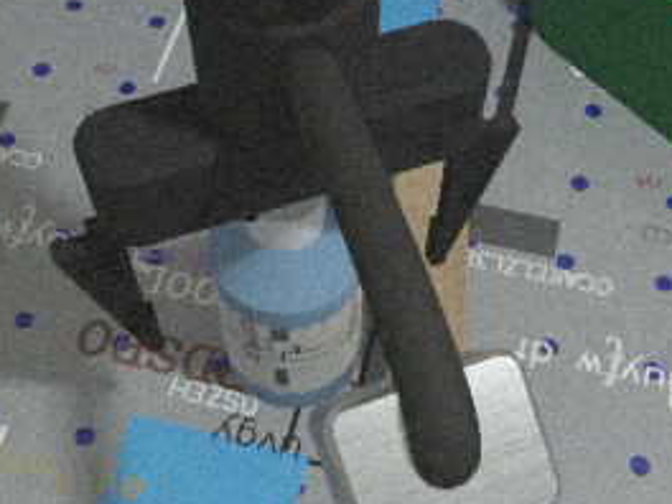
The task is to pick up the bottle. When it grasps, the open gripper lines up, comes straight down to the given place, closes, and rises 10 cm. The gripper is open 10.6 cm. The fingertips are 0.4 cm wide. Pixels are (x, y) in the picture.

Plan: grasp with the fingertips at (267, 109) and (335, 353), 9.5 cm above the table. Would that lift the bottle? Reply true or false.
true
